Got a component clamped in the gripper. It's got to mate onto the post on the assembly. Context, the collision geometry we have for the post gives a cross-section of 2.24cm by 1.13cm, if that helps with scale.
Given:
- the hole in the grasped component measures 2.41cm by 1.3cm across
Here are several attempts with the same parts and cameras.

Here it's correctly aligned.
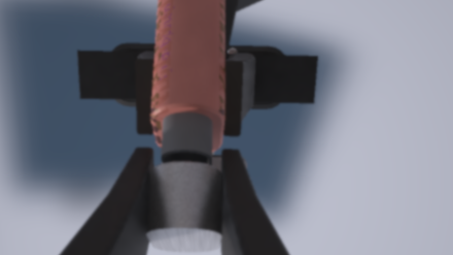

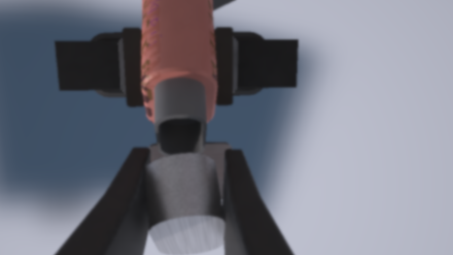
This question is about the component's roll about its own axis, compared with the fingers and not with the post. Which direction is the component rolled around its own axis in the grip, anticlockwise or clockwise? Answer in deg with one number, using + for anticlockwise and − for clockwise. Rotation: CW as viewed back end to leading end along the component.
3.5
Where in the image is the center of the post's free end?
[181, 138]
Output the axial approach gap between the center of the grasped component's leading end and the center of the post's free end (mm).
8.5 mm

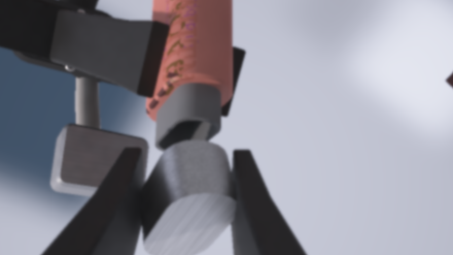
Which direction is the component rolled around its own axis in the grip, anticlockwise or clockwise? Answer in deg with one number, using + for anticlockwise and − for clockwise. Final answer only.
-25.0
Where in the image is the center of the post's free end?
[186, 137]
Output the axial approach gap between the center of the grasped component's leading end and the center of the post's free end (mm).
11.1 mm

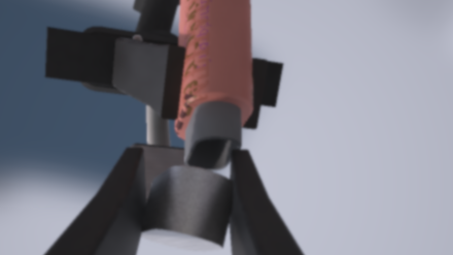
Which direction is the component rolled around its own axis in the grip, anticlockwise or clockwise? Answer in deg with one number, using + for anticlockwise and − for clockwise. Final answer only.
-21.6
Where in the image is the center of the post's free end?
[211, 155]
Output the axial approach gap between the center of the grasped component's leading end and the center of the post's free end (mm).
8.5 mm

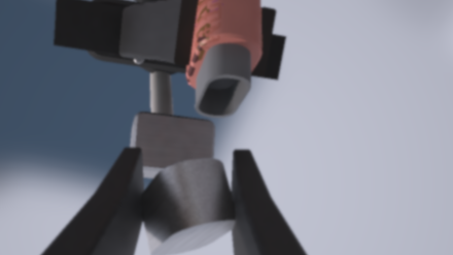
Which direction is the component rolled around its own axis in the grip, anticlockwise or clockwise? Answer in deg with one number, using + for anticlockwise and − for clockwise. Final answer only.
-23.5
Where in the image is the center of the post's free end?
[221, 98]
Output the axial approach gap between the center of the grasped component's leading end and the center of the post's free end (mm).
24.5 mm
